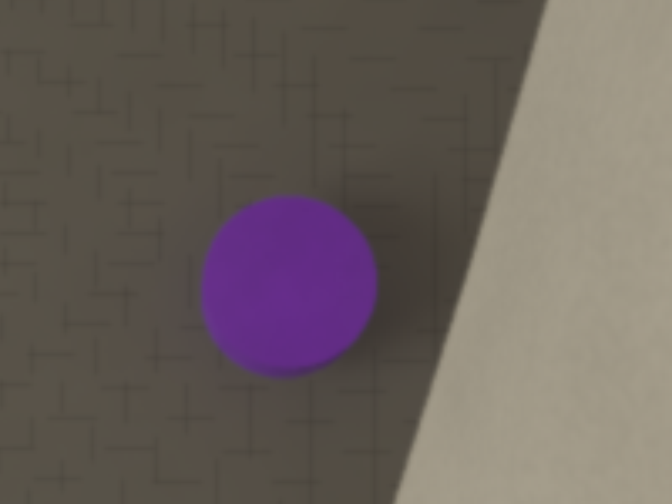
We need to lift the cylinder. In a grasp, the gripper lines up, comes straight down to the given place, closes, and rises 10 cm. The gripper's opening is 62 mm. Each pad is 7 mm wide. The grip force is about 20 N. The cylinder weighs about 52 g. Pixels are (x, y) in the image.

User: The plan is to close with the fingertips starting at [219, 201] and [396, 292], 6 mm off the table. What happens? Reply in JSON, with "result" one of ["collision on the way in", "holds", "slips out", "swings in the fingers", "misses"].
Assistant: {"result": "holds"}
